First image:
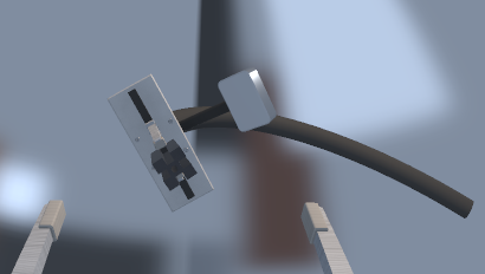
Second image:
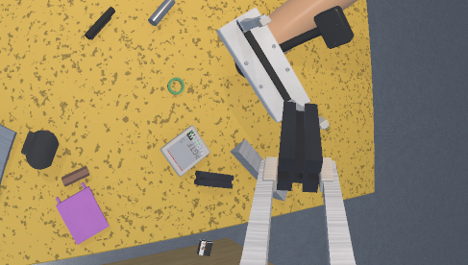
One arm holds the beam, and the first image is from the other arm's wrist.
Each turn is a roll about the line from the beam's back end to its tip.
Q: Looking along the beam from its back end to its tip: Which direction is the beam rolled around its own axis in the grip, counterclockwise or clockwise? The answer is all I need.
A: Clockwise

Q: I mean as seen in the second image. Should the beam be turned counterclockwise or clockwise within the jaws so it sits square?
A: Counterclockwise

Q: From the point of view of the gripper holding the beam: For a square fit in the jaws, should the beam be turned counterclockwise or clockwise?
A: Counterclockwise

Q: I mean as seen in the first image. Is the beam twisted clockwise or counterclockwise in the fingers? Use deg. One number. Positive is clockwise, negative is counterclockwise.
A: -5

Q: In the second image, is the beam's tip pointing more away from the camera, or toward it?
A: Away
